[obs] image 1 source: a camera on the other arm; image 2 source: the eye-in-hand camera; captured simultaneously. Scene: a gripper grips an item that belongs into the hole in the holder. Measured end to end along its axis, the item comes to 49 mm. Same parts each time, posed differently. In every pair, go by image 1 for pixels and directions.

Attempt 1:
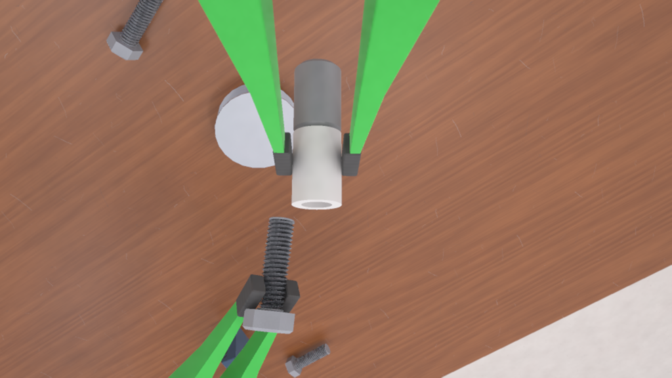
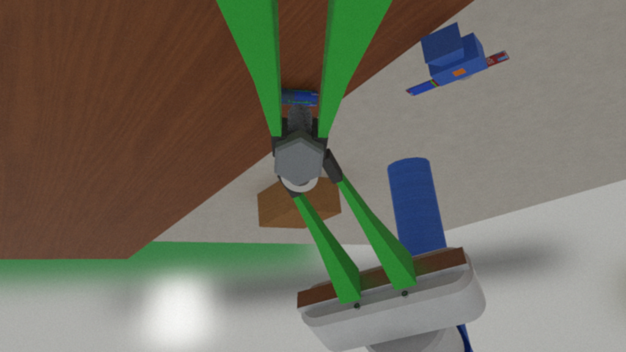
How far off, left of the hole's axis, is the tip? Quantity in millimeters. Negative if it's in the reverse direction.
14.4
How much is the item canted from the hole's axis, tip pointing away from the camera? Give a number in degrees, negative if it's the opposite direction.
2
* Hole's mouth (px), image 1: (316,204)
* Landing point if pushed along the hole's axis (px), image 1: (282,218)

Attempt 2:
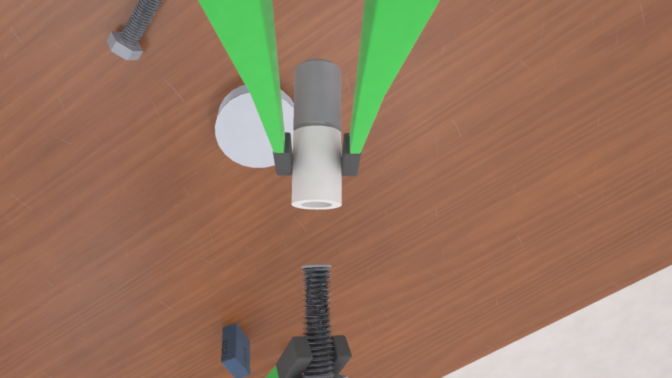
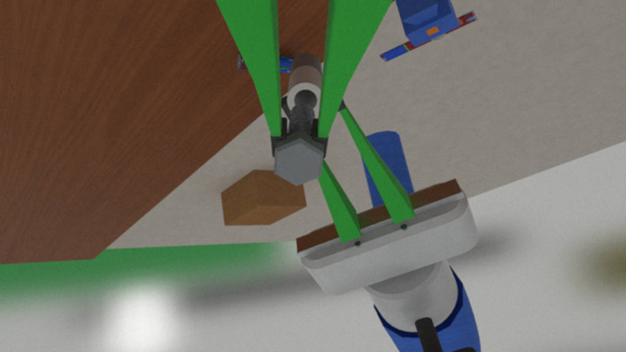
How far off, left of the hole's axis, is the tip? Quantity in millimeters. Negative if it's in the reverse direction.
-0.2
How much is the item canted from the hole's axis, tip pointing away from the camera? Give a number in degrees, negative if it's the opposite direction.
0
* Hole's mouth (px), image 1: (316,204)
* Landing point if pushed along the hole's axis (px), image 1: (317,206)

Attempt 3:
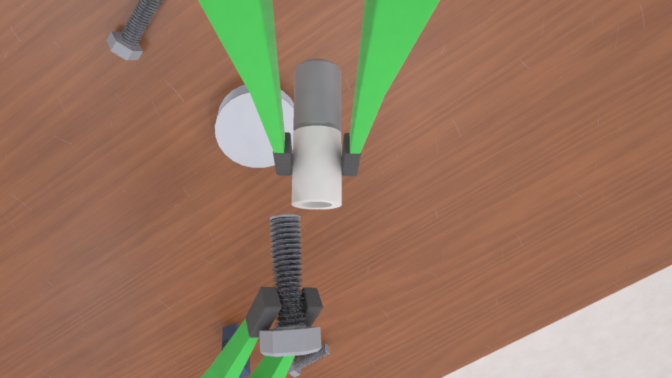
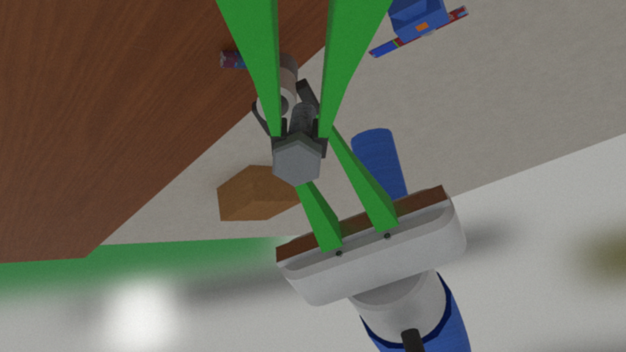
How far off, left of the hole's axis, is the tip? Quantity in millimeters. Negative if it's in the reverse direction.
12.0
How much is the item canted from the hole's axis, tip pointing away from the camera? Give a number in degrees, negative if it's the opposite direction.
0
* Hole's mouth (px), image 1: (316,204)
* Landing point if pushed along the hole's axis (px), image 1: (285,201)

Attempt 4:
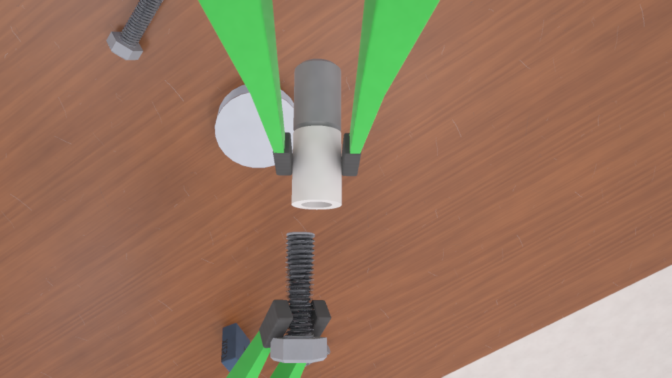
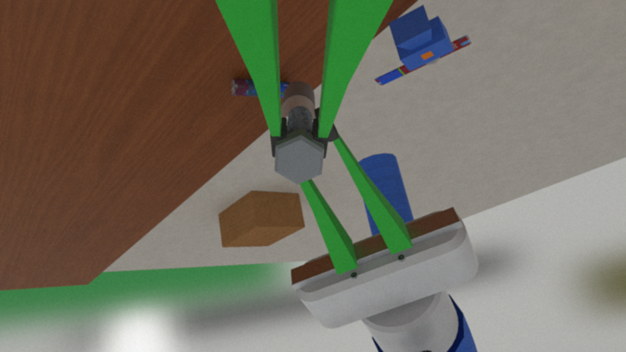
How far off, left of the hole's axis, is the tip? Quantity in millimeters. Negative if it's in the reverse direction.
6.3
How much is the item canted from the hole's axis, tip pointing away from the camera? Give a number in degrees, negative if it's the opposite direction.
0
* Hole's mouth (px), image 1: (316,204)
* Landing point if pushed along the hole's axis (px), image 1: (300,209)

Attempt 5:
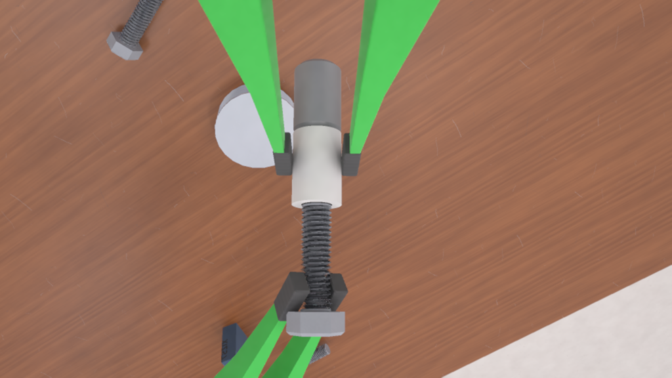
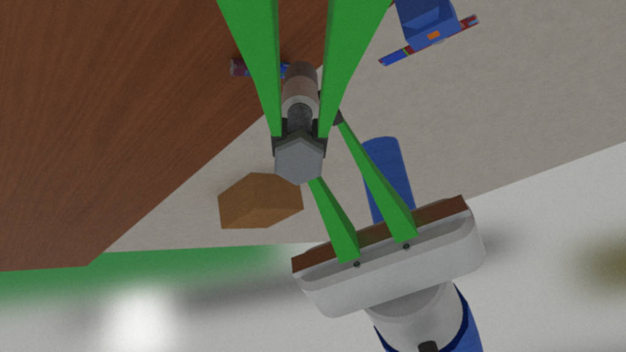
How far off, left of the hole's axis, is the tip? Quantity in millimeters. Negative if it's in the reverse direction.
0.0
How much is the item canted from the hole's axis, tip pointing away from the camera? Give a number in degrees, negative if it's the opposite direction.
0
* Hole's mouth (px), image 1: (316,204)
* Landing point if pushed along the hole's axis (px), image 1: (316,204)
